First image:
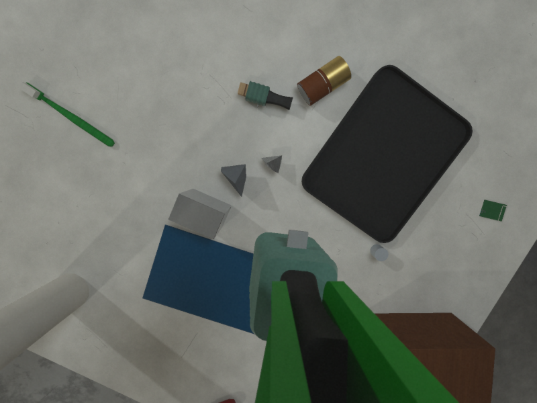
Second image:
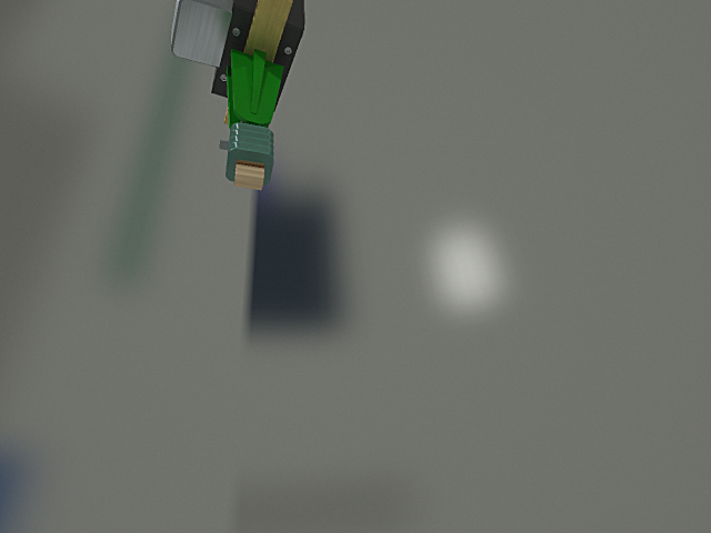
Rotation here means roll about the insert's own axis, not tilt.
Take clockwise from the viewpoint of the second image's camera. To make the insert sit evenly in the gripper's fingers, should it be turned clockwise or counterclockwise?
Clockwise
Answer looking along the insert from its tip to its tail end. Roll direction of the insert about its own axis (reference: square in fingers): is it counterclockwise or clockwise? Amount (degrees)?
7.3° counterclockwise
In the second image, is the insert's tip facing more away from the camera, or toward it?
Toward
